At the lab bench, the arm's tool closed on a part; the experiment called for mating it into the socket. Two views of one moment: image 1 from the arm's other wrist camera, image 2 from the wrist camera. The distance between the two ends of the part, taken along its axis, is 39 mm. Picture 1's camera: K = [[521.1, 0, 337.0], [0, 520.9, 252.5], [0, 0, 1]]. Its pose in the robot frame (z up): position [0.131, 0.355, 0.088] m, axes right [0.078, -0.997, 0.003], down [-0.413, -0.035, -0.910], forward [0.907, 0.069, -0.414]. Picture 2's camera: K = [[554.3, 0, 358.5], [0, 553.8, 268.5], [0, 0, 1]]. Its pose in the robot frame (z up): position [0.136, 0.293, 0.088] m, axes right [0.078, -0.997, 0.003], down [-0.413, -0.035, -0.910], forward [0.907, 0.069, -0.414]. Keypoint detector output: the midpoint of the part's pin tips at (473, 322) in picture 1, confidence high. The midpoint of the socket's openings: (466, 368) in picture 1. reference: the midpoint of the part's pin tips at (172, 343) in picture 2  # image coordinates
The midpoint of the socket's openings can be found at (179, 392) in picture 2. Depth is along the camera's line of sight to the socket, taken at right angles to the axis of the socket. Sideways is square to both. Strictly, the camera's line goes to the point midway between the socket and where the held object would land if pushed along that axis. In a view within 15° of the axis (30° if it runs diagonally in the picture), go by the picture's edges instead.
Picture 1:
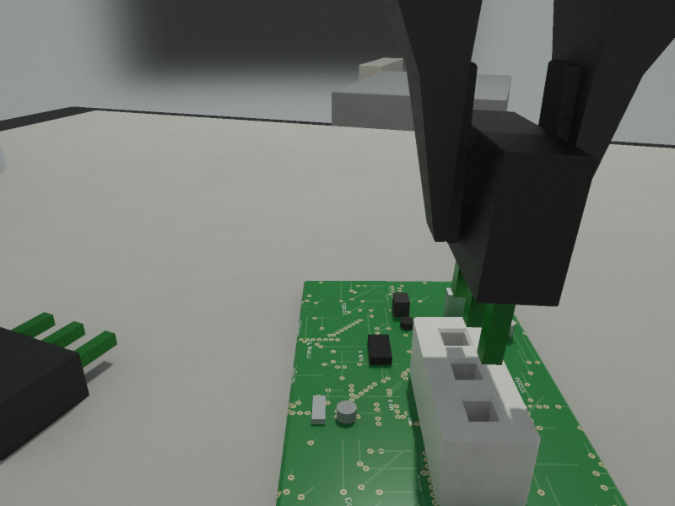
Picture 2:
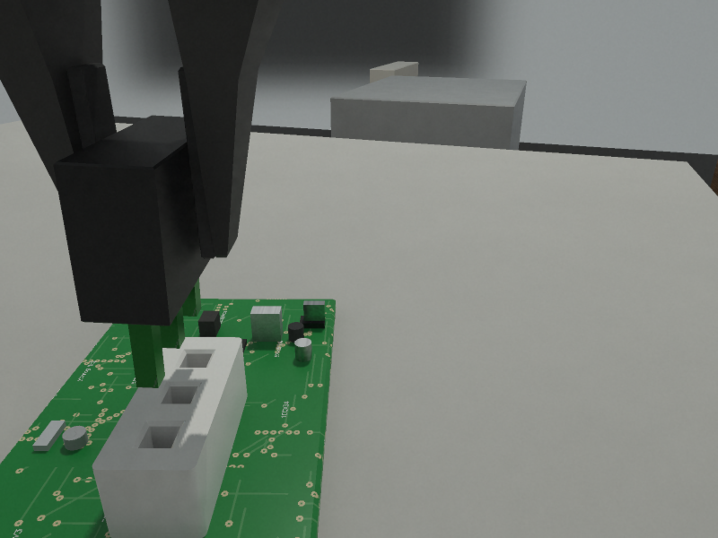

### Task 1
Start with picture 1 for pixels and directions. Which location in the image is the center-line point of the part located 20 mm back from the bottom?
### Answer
(491, 230)

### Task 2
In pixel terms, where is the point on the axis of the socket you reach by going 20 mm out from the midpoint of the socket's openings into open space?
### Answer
(477, 284)

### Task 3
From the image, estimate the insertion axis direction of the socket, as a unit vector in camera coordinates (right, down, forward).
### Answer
[0.00, 0.91, 0.41]

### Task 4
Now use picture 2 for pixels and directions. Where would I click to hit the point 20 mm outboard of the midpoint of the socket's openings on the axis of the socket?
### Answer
(164, 302)

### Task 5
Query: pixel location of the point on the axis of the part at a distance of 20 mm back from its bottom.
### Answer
(163, 245)

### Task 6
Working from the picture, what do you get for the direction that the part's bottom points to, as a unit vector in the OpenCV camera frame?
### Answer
[-0.06, 0.91, 0.42]

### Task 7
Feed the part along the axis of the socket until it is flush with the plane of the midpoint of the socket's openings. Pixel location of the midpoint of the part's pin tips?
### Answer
(180, 391)

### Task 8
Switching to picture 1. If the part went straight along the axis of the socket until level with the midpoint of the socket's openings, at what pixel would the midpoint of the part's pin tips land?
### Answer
(467, 368)

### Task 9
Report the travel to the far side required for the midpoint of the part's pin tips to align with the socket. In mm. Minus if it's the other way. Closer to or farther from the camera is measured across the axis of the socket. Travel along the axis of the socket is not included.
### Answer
-0.3

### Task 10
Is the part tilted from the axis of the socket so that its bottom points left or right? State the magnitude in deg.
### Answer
3 degrees left

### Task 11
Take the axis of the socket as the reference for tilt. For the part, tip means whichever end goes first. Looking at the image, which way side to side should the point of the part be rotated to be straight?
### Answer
Right

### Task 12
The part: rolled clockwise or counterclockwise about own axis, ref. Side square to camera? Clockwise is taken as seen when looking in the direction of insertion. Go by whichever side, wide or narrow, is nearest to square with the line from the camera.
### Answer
counterclockwise
